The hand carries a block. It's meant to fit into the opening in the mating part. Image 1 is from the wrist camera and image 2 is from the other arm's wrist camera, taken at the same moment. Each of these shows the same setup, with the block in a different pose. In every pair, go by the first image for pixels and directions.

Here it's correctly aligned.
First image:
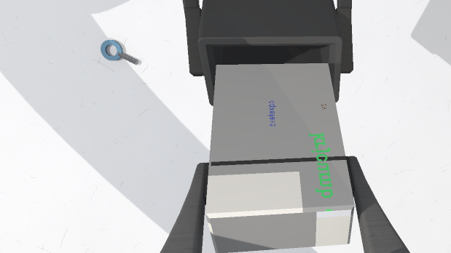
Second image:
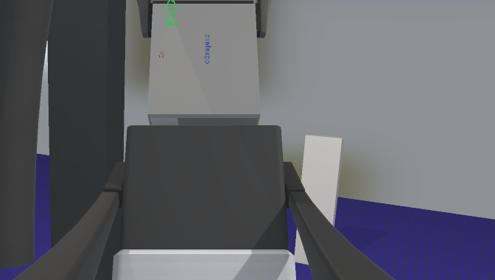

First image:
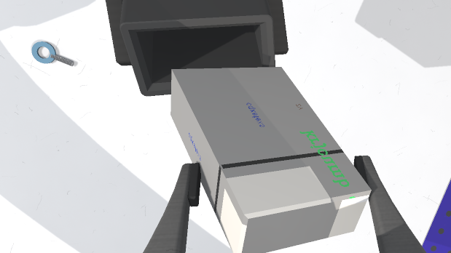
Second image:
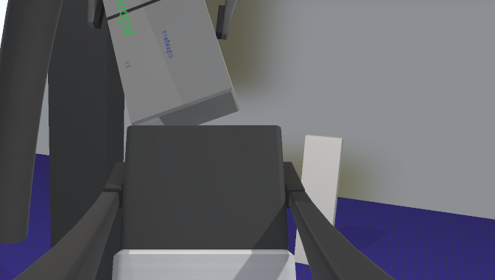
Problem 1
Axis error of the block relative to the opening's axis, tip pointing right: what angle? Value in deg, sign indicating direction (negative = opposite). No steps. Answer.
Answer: -14.5
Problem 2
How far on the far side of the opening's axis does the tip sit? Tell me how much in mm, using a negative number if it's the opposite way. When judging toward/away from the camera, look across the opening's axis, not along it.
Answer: 5

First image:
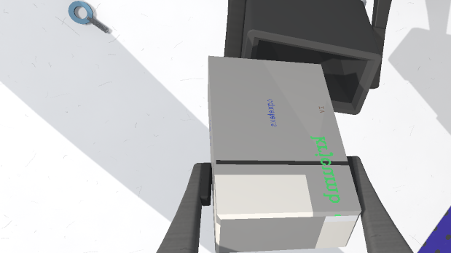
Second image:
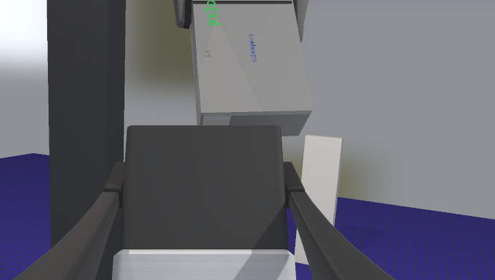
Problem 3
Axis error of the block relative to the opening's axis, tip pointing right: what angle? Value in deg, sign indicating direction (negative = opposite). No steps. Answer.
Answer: -3.3
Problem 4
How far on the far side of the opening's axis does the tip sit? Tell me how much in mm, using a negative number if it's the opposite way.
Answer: -6
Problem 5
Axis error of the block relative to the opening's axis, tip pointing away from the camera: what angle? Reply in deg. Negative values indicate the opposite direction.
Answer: -2.5

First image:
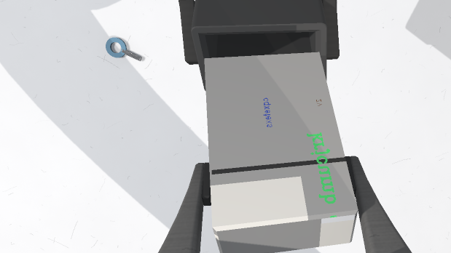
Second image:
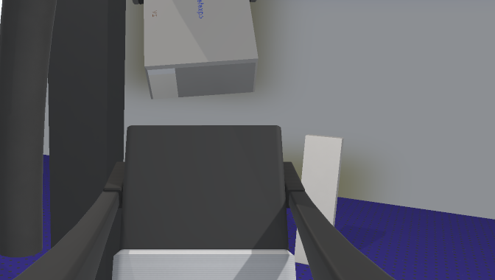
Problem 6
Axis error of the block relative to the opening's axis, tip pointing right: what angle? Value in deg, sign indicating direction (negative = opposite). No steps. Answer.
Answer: -4.2
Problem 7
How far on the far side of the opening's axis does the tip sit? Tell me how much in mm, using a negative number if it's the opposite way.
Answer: -8
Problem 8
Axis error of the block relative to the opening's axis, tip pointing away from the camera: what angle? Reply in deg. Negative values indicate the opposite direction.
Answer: -6.4
